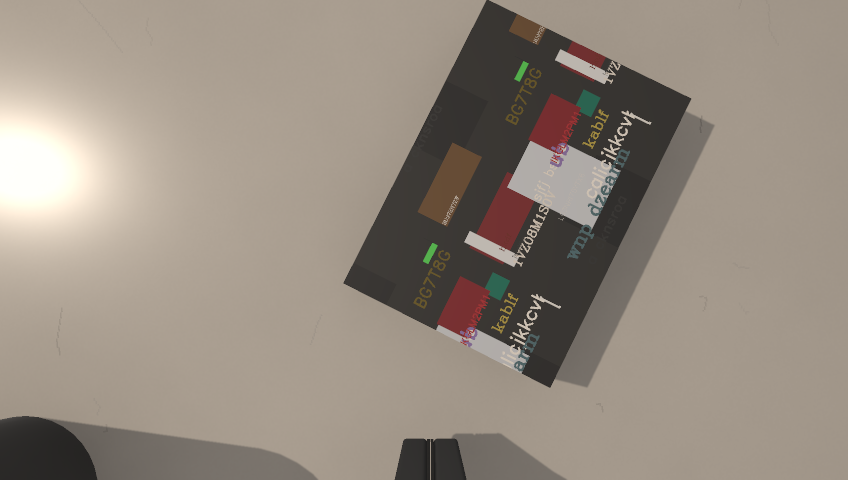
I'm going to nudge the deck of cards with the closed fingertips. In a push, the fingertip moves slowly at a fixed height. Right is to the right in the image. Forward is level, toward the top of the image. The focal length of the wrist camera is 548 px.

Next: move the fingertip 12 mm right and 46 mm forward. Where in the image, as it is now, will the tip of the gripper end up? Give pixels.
[476, 294]

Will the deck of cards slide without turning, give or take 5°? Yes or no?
Yes
